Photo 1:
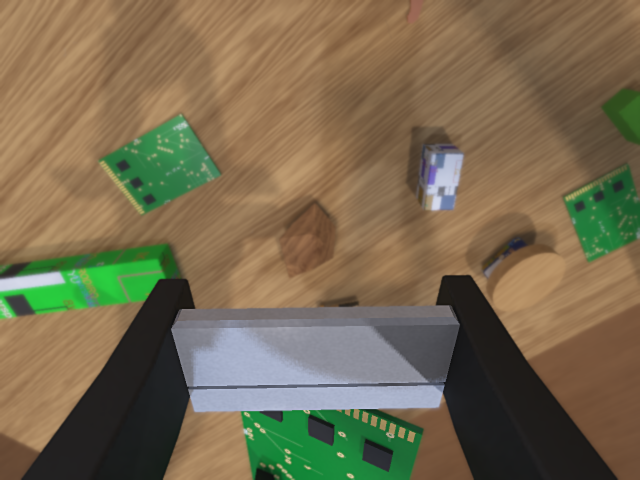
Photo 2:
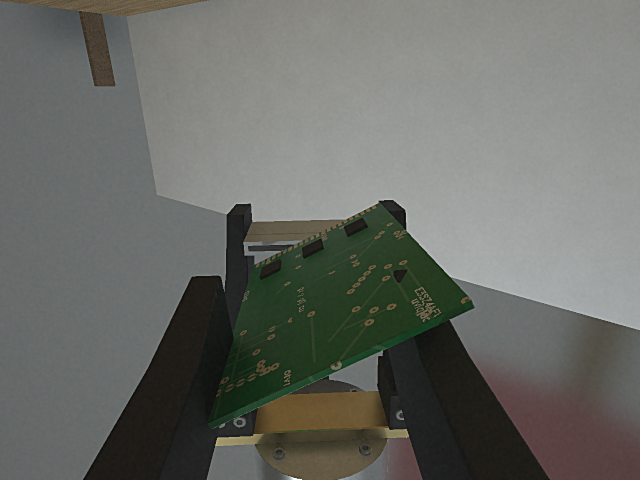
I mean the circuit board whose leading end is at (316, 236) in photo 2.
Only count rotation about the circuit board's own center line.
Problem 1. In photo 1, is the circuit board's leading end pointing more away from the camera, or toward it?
toward
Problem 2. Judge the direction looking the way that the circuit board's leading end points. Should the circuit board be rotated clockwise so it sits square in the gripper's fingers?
yes
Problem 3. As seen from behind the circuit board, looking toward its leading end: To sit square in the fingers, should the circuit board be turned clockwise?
yes
